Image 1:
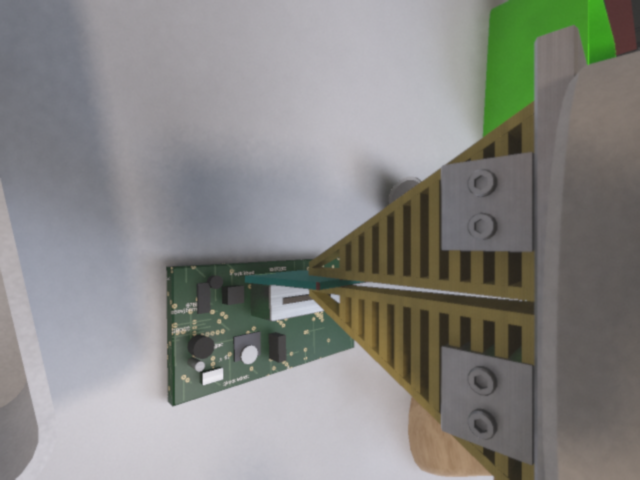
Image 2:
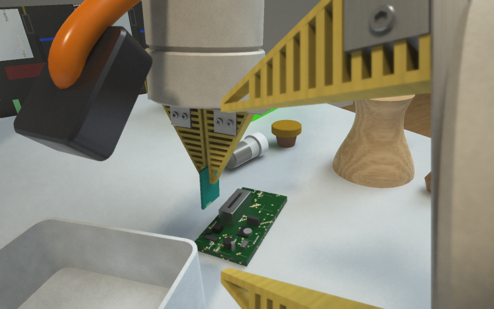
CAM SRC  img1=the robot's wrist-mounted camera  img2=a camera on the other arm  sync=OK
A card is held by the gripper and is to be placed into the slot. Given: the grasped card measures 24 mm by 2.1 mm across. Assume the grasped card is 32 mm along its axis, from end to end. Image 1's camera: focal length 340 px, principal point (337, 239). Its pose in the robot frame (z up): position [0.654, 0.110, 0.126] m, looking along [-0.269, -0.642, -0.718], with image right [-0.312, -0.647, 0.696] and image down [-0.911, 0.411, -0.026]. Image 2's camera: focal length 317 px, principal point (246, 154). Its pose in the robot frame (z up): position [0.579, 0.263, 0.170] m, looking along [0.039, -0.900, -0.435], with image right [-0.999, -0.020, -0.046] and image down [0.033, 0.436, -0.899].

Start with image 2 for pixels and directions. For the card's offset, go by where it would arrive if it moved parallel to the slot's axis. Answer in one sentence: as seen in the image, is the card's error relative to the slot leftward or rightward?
Its error is leftward.
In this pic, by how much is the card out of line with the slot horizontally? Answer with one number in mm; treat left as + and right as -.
+20.0 mm
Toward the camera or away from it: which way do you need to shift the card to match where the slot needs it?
Away
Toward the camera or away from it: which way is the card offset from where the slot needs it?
Toward
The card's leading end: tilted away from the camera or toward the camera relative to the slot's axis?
toward
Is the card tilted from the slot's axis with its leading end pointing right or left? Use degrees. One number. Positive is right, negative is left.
-3
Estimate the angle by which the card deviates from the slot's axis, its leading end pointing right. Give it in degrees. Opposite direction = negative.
-3
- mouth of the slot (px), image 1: (308, 297)
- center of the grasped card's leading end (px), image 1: (275, 275)
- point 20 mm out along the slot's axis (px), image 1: (344, 302)
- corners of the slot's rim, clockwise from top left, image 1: (282, 297), (330, 290), (331, 297), (282, 304)
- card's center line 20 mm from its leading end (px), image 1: (317, 279)
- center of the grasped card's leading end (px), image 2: (210, 202)
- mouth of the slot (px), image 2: (235, 199)
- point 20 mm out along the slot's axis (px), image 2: (233, 179)
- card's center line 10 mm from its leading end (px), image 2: (210, 191)
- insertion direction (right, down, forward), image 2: [0.05, 0.90, 0.44]
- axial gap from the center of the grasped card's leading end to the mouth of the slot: 8.1 mm
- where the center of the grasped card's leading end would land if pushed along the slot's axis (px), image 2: (211, 210)
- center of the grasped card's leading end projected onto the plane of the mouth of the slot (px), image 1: (262, 274)
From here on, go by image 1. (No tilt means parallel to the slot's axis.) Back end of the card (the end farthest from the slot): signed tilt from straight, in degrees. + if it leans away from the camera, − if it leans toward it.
5°
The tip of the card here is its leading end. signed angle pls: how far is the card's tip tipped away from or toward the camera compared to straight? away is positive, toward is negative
-5°
